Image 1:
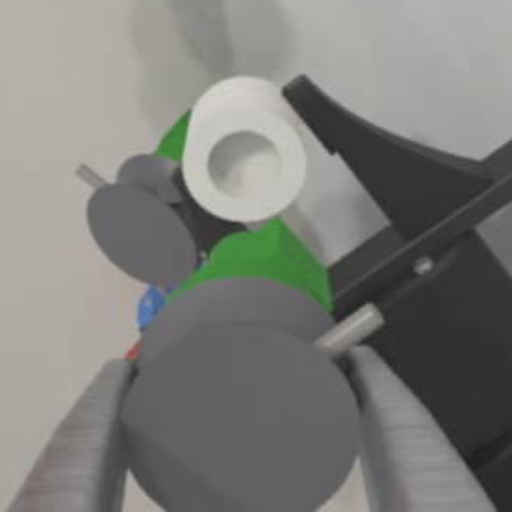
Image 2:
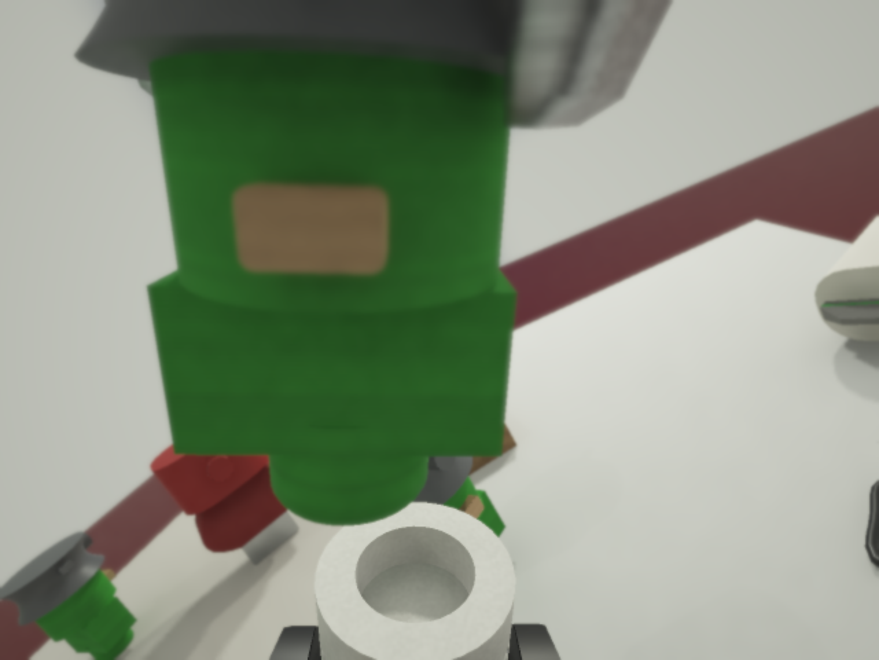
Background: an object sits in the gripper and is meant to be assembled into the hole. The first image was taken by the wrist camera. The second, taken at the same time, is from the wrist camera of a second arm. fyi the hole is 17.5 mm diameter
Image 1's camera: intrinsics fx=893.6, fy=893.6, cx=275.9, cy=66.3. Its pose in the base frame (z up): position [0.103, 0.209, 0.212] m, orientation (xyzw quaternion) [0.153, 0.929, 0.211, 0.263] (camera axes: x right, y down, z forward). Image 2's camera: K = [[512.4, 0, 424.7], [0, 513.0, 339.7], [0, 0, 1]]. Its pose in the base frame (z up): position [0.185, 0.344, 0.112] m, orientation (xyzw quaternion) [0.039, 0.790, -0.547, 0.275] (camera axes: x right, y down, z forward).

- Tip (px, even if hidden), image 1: [247, 266]
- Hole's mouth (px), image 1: [244, 165]
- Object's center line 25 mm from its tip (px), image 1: [244, 330]
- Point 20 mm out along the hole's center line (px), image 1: [243, 204]
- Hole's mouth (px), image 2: [415, 569]
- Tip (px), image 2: [351, 476]
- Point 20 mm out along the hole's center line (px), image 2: [416, 454]
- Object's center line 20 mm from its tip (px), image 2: [346, 298]
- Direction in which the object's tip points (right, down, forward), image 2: [-0.03, 0.94, 0.35]
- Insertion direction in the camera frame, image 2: [-0.01, 0.92, 0.39]
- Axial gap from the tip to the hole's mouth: 24 mm
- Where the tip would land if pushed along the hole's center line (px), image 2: [359, 632]
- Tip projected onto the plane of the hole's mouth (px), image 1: [247, 213]
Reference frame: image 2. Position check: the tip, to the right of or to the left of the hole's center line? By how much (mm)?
8 mm left
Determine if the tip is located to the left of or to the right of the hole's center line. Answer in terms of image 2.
Left
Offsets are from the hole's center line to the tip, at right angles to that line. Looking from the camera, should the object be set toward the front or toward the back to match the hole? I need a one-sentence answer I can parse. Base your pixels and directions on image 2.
It should be set toward the back.
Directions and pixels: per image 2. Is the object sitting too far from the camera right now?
No
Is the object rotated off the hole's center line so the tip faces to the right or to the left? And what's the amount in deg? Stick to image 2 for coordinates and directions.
1.1° left
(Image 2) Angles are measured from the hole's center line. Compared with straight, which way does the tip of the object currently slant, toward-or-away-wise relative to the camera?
Toward the camera
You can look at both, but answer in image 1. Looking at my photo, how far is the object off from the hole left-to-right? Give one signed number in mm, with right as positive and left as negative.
+1 mm
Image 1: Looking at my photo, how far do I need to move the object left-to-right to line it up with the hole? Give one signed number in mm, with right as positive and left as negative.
-1 mm
